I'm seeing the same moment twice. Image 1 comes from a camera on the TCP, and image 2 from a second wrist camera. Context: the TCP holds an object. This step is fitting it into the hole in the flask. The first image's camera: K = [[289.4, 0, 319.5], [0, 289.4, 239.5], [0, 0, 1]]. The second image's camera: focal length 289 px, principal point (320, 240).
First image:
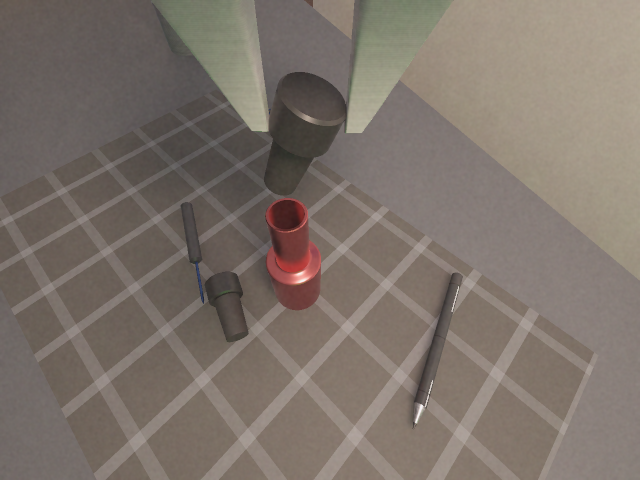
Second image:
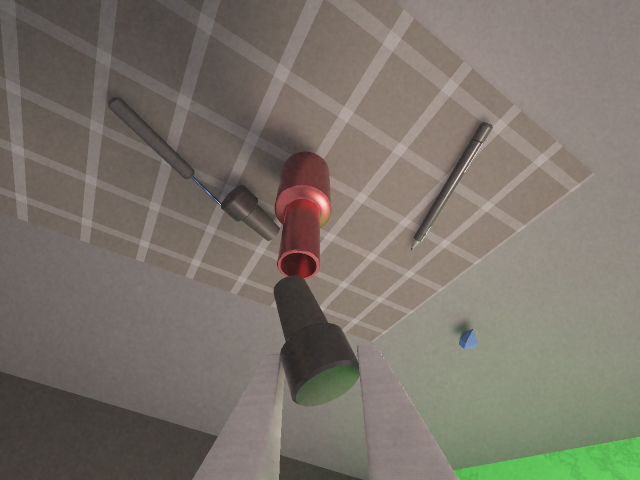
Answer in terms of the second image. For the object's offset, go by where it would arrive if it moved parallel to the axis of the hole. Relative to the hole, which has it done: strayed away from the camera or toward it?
toward
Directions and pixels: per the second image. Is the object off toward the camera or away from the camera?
toward the camera
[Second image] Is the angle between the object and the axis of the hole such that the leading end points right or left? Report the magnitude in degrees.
20° left
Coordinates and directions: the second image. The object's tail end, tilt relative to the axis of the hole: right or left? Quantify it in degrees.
20° right
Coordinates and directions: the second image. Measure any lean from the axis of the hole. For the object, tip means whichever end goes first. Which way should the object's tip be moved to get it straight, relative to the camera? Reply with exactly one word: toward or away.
toward
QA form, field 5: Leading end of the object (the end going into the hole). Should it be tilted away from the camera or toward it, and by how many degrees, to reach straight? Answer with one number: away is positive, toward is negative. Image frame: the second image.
-5°
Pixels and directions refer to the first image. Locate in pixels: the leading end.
(280, 181)
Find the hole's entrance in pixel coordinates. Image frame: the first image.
(286, 214)
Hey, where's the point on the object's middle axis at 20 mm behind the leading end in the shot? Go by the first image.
(293, 148)
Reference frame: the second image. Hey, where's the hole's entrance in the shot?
(298, 266)
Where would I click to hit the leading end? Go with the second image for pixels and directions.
(290, 288)
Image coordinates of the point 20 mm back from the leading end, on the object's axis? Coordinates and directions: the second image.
(305, 326)
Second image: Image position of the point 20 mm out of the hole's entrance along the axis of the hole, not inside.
(295, 300)
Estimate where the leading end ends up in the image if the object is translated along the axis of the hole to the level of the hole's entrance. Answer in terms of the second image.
(292, 259)
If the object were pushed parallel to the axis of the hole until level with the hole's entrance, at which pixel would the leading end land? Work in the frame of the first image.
(284, 206)
